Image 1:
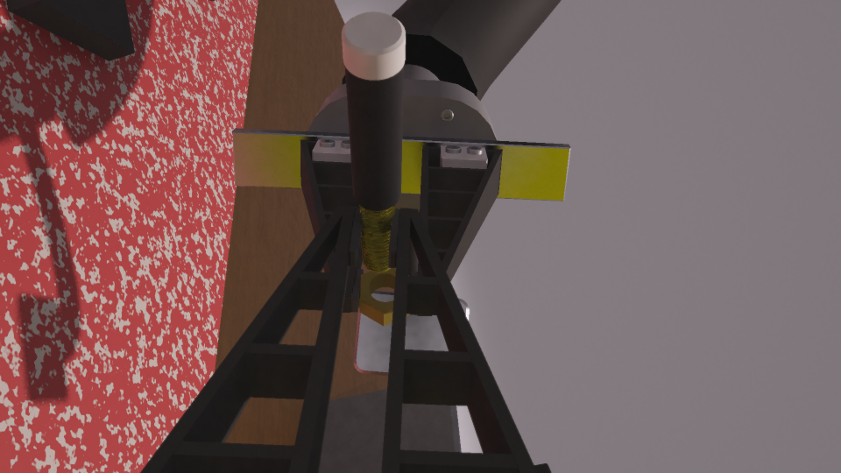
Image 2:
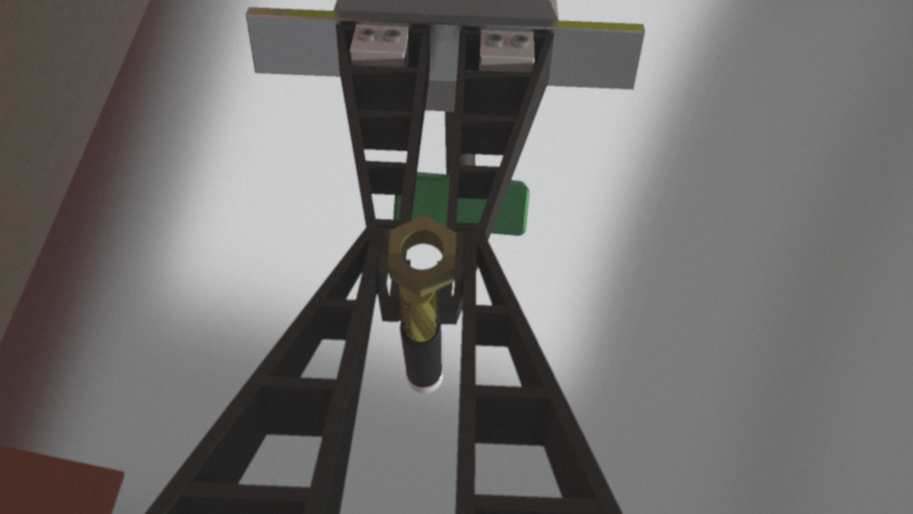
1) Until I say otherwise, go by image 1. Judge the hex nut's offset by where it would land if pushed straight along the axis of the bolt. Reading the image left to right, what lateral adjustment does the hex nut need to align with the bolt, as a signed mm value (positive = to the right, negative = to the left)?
-2 mm
